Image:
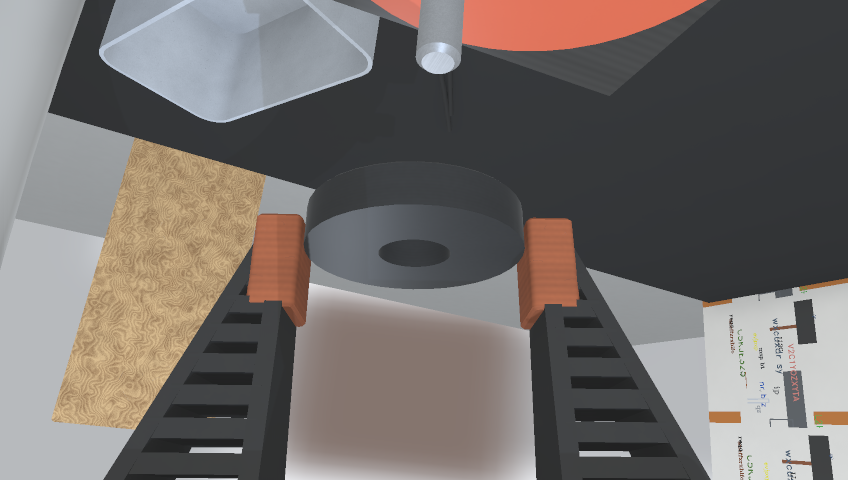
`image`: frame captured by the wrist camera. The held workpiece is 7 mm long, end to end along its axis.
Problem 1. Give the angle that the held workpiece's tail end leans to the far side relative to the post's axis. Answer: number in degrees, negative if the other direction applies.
0

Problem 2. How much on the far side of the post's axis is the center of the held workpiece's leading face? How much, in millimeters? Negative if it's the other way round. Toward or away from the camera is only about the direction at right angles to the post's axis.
-1.0

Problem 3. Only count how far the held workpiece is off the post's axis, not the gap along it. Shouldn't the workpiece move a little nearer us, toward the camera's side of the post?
No

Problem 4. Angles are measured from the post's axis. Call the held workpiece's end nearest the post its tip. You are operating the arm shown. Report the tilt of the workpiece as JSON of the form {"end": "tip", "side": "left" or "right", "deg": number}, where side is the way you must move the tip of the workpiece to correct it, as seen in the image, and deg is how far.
{"end": "tip", "side": "right", "deg": 4}

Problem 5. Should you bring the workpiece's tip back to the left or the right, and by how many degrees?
The right, 4°
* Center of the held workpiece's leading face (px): (414, 215)
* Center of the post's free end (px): (437, 63)
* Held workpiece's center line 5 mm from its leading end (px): (414, 241)
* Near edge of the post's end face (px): (438, 51)
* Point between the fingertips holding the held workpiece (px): (414, 230)
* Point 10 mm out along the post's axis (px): (434, 103)
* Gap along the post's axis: 35.6 mm
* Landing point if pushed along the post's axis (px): (428, 59)
